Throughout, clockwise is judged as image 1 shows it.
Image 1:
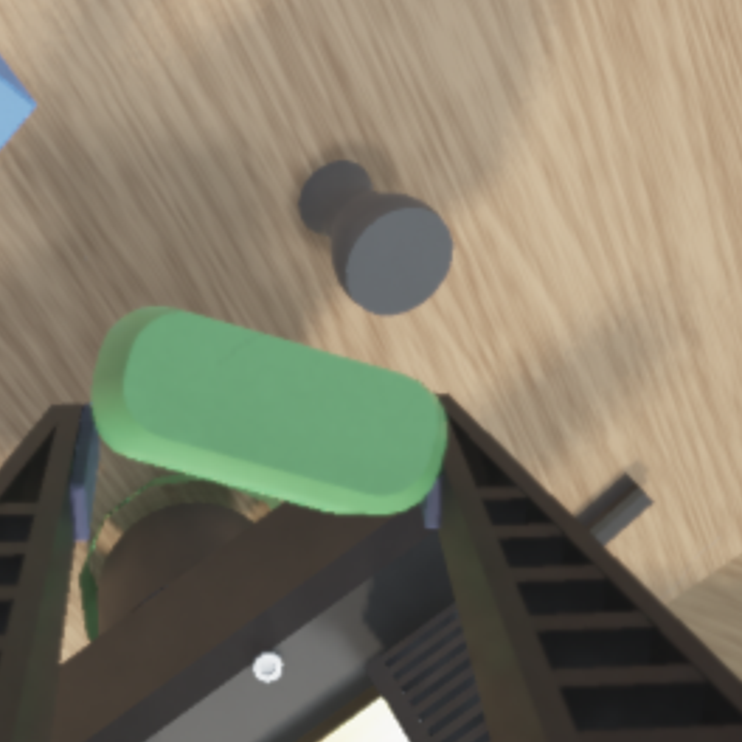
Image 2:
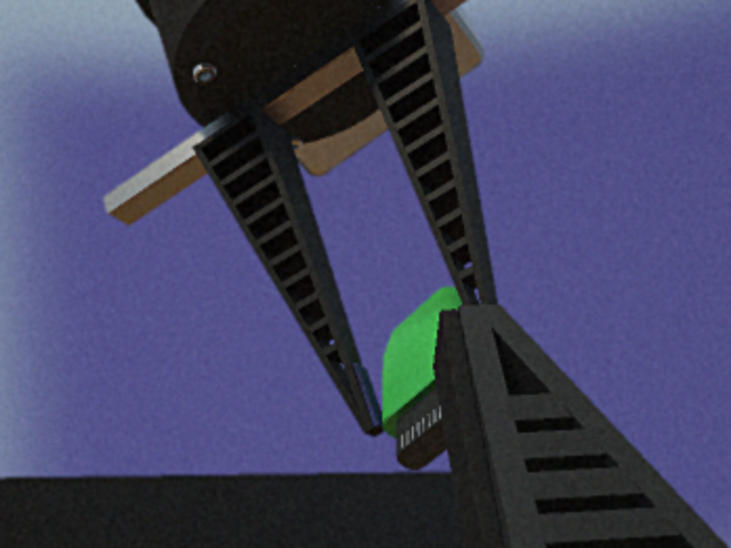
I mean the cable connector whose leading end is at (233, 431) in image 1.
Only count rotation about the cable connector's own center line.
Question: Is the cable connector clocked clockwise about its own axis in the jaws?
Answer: Yes

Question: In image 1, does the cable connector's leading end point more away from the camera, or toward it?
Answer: Away

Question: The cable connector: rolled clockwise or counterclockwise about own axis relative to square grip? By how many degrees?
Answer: 17° clockwise
